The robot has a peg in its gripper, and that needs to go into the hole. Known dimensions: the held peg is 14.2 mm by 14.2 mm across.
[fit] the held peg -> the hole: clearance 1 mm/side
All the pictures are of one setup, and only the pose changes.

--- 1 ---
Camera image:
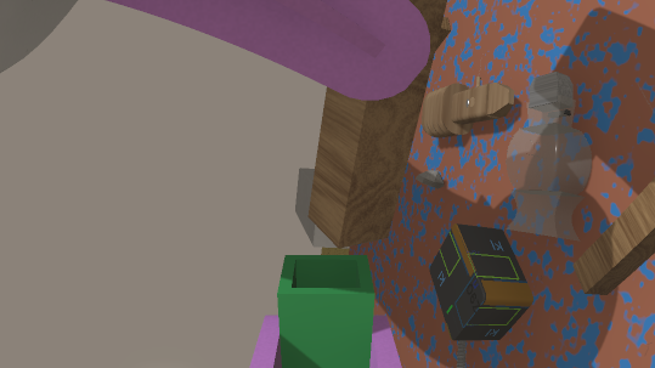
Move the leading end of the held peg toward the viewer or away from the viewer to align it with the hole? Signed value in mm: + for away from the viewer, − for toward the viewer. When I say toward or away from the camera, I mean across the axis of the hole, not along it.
-2.3
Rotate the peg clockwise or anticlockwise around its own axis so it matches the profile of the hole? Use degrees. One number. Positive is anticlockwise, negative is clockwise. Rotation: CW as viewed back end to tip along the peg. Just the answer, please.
-31
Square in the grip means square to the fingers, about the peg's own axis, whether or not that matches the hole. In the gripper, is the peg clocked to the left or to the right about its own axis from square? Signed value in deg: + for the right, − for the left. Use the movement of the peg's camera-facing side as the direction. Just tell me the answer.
25
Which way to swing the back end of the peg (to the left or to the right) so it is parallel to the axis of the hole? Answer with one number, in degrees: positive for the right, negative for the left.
-8
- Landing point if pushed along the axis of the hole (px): (345, 269)

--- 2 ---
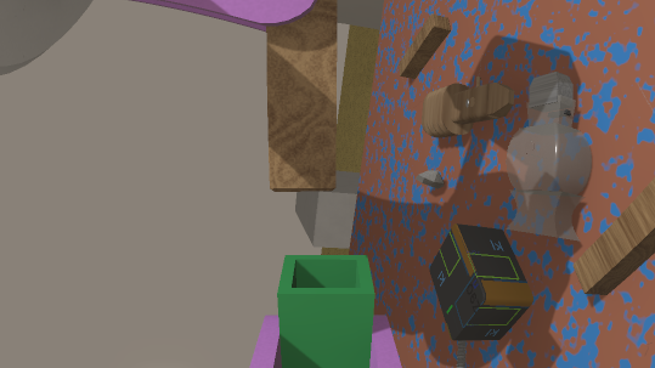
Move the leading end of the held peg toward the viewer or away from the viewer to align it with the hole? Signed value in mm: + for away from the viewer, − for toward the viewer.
-0.6
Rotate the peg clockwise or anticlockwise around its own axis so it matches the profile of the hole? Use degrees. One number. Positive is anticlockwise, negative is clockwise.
1
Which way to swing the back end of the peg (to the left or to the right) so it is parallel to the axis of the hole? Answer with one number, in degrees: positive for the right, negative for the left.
0
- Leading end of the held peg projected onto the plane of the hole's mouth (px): (305, 271)

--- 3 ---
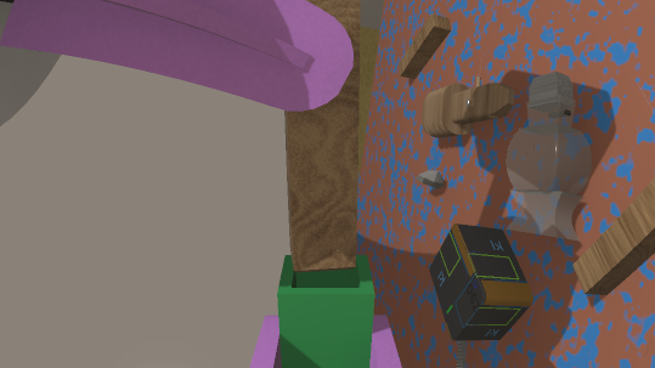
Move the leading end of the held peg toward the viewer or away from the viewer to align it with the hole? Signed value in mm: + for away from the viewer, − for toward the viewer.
1.8
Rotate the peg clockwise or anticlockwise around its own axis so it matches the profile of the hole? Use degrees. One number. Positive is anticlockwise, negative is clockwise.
-7
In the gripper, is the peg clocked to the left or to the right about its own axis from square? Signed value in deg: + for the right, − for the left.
0
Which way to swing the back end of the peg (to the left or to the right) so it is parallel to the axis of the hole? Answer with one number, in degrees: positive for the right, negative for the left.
1
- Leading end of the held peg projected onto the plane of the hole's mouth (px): (321, 275)

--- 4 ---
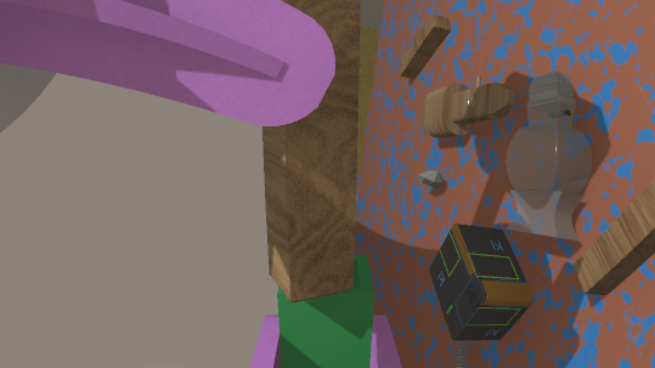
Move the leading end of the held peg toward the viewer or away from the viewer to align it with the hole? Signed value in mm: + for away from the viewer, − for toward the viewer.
12.3
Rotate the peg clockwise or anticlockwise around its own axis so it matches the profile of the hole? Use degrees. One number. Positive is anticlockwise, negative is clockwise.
-24
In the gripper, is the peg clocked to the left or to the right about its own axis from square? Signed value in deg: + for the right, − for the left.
24
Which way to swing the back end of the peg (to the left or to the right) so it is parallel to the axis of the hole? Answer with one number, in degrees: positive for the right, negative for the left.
0
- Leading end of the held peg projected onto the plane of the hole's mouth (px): (309, 296)

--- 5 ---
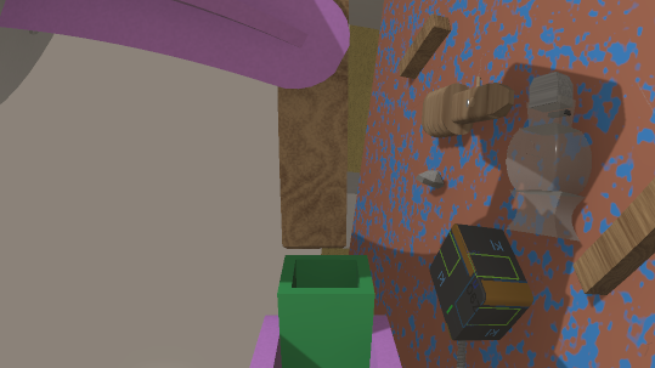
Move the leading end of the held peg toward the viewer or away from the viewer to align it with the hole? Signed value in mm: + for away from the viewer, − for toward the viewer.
1.1
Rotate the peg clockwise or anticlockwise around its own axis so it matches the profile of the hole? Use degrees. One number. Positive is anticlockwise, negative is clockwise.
0
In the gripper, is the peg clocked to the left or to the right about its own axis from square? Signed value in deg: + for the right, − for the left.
-10
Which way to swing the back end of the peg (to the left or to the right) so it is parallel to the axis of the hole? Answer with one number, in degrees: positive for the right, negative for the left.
0
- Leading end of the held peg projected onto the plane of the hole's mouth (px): (315, 274)

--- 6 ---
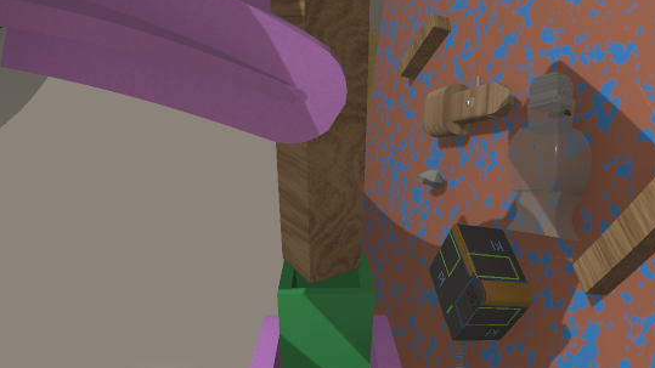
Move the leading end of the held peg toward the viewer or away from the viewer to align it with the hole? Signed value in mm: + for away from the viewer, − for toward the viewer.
-1.4
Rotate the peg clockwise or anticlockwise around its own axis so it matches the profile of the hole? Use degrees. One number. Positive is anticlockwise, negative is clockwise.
-31
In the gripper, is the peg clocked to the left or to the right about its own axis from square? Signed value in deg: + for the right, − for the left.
32
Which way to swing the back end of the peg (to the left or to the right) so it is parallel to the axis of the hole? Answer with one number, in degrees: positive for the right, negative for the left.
0
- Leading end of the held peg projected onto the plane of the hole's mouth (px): (320, 270)
